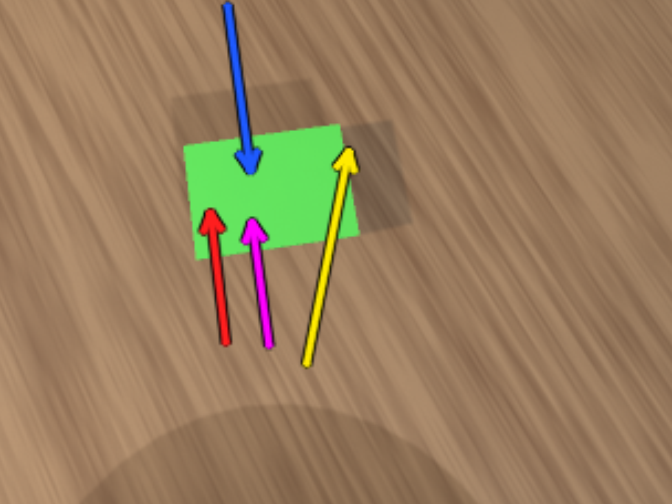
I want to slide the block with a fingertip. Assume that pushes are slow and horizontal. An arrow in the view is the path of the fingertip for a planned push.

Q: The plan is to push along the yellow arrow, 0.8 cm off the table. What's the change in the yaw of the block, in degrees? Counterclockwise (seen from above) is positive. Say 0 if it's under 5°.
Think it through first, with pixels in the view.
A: The push goes from (306, 364) to (348, 151).
In the view, it goes mostly up.
The center of mass is at (269, 192).
The push's line passes right of the center of mass.
Pushing up, right of the center of mass, turns it counterclockwise.
Answer: 49
